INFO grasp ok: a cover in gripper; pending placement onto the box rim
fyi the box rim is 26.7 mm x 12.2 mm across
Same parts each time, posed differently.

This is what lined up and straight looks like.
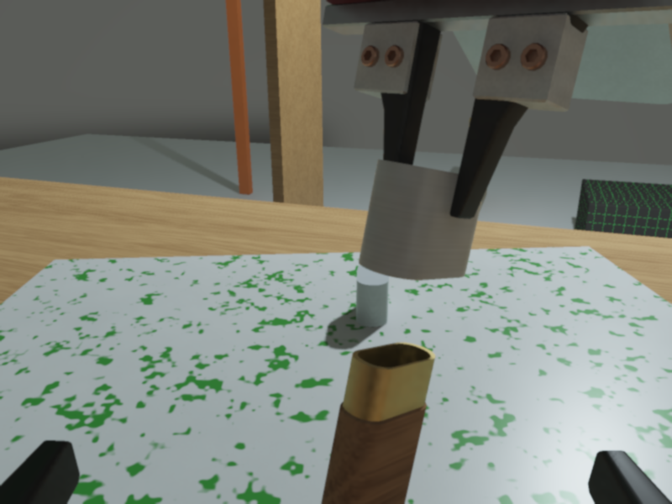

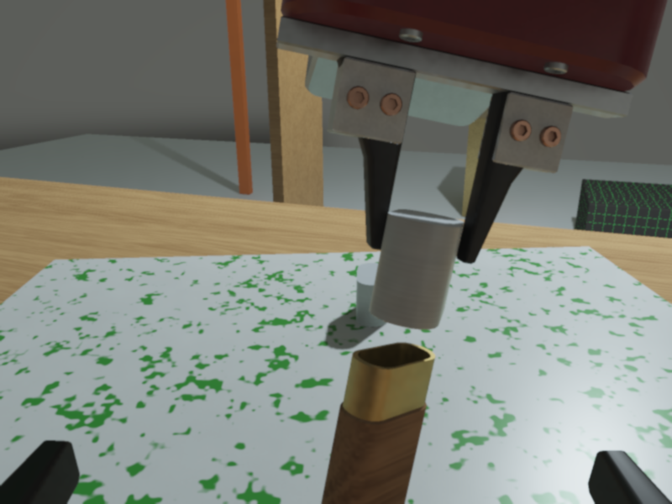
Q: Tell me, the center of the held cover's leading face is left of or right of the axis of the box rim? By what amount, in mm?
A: 0.9 mm right
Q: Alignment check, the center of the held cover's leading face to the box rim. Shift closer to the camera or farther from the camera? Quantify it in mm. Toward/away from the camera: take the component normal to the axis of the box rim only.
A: 5.6 mm closer
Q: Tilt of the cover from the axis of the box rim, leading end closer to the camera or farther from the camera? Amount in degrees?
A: 0.0 deg
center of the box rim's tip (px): (395, 354)
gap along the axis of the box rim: 10.8 mm

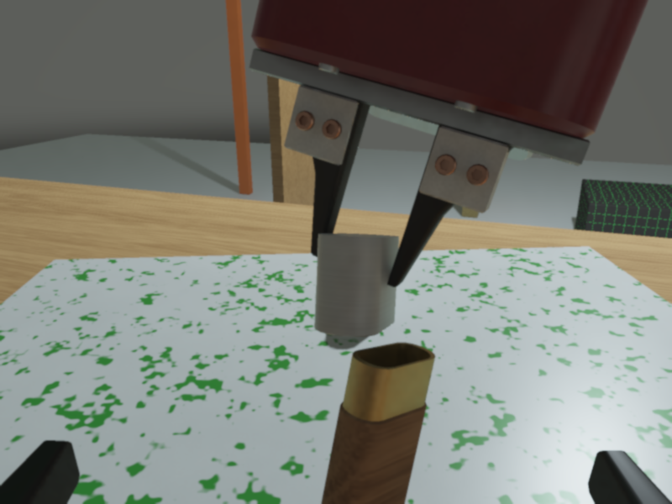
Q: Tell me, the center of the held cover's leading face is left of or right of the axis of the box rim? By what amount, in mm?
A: 11.9 mm left
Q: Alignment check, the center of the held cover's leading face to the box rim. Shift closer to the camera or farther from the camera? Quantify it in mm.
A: 10.9 mm closer
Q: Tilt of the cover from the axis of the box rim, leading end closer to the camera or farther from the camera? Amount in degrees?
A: 5.9 deg closer
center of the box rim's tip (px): (395, 354)
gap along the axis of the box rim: 2.2 mm

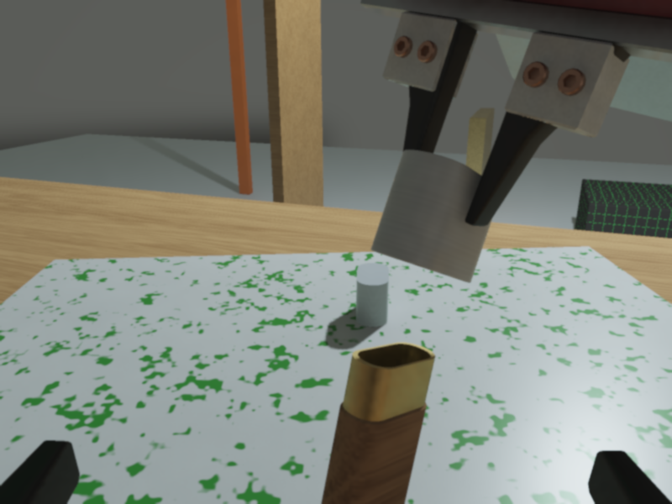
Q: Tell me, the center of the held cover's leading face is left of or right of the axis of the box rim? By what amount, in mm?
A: 2.0 mm right
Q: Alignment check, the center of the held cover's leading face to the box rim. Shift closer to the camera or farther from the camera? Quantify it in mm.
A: 1.0 mm closer
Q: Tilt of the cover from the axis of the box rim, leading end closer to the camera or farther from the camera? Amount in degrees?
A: 9.9 deg closer
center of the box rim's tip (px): (395, 354)
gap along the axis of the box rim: 23.7 mm

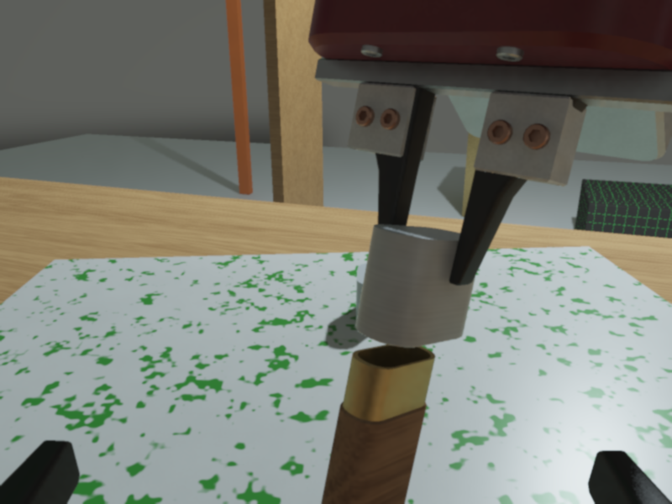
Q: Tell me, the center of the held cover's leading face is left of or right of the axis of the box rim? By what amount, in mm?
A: 2.5 mm right
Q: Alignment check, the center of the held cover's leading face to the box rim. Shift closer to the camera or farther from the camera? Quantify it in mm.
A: 2.0 mm farther
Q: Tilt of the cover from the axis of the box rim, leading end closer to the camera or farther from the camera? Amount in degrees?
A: 0.4 deg closer
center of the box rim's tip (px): (395, 354)
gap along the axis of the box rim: 7.8 mm

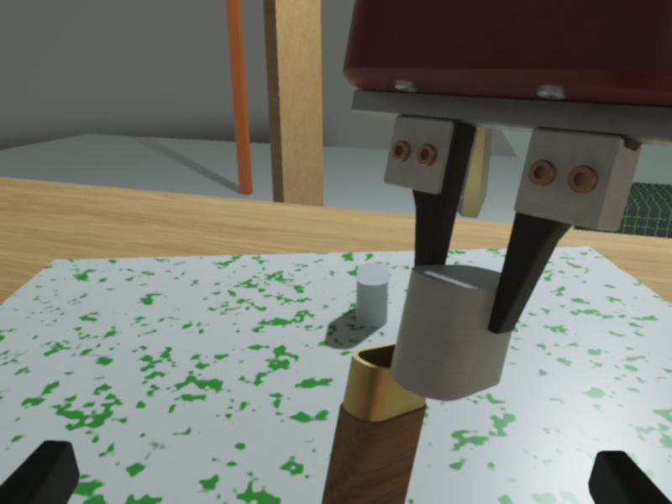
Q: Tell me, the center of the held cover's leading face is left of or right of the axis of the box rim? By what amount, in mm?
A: 13.3 mm right
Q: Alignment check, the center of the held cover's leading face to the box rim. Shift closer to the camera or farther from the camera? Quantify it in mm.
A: 8.9 mm farther
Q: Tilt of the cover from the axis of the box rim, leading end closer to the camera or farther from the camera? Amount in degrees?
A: 0.0 deg
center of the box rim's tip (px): (395, 354)
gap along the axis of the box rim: 0.8 mm

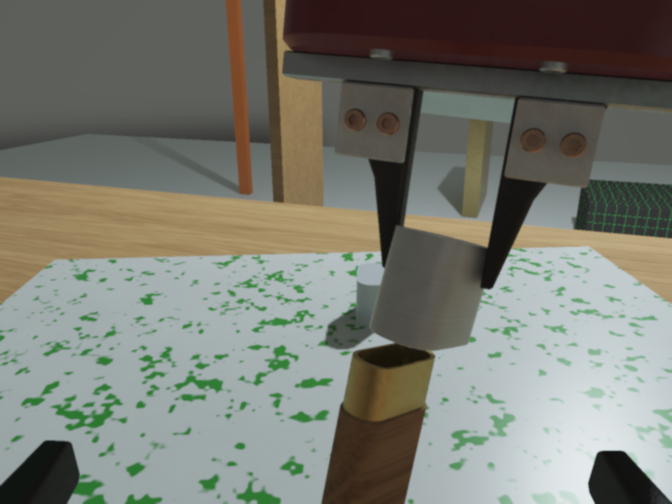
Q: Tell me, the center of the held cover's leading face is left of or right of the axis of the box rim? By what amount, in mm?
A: 5.1 mm right
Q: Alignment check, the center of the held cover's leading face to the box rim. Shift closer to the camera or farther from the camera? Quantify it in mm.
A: 3.1 mm farther
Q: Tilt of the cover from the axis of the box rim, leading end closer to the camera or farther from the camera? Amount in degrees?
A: 4.8 deg closer
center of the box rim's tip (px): (395, 354)
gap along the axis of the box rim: 7.5 mm
